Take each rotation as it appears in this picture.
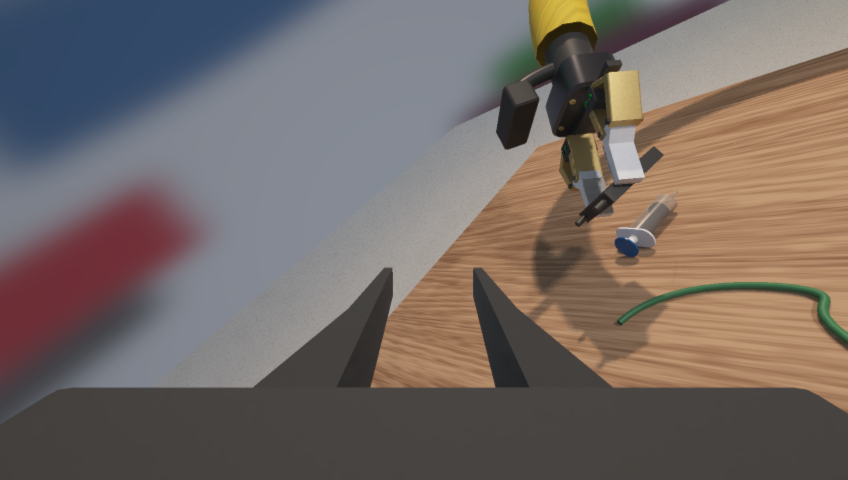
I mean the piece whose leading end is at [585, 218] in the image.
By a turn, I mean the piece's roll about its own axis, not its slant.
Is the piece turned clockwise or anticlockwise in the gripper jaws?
clockwise
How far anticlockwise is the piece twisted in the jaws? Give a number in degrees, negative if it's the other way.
-8
